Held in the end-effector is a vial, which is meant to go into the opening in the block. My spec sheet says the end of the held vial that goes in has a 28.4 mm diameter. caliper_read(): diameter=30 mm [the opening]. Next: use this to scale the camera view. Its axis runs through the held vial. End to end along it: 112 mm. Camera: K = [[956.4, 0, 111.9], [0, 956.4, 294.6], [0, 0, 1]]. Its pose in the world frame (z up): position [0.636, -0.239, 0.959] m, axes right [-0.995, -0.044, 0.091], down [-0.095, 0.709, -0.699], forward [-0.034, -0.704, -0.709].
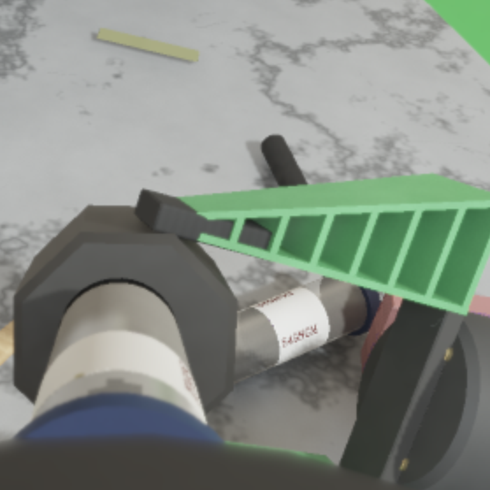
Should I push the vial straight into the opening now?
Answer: No. Tilt the vial's tail end 2 degrees toward the bottom of the picture, pivoting on its leading end. Move the vial 0.0022 m toward the bottom of the picture. Then push it straight in.
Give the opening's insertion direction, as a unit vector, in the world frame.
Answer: [-0.02, -0.83, -0.55]
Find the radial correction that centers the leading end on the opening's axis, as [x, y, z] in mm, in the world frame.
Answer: [-0.1, 1.2, -1.8]
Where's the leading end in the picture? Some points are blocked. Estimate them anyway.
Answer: (118, 342)
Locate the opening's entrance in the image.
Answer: (118, 337)
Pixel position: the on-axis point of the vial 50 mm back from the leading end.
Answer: (118, 401)
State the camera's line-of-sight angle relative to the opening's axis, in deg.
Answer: 14 degrees
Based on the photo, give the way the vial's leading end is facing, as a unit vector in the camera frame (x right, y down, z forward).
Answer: [0.01, -0.16, 0.99]
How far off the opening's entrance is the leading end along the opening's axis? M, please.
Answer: Can't tell exactly from nearly end-on: roughly 0.0000 to 0.0190 m. A side view would settle it.
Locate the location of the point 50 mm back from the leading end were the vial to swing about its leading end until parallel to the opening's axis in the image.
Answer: (118, 410)
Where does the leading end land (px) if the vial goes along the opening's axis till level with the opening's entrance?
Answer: (118, 328)
